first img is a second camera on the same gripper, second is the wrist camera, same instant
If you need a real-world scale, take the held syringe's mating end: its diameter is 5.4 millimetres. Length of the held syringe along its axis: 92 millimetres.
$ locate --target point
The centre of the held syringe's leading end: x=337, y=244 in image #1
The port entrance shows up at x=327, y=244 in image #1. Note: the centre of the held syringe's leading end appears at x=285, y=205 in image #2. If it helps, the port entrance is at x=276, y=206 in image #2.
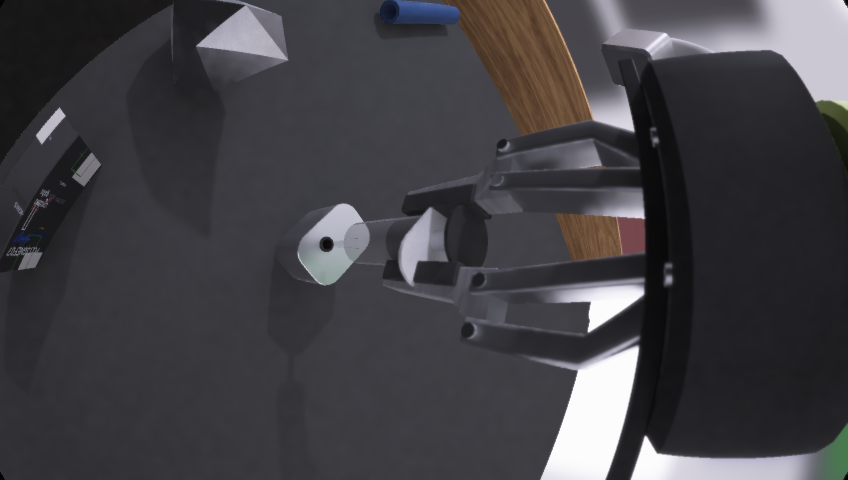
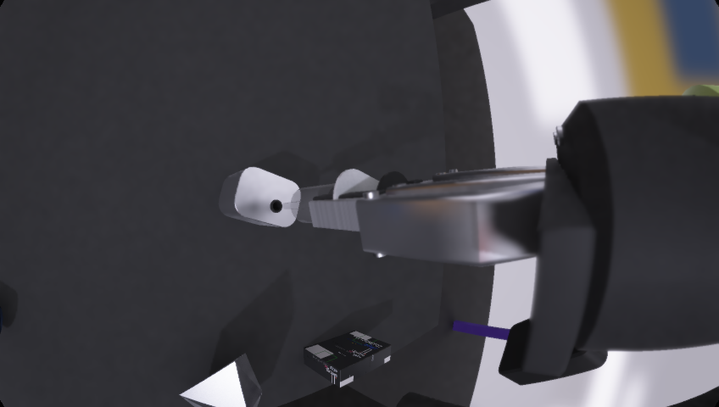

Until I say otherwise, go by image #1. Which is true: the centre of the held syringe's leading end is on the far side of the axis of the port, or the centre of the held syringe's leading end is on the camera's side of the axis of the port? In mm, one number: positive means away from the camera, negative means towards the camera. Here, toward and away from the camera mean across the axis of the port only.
0.0
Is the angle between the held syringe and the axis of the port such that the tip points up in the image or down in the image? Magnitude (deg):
0.0°
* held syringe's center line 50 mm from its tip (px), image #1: x=392, y=242
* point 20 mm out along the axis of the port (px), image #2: x=291, y=205
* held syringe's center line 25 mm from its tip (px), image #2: x=305, y=205
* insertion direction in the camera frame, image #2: [-0.73, 0.03, 0.68]
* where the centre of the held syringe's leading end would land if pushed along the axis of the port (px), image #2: x=276, y=206
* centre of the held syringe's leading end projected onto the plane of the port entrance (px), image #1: x=327, y=244
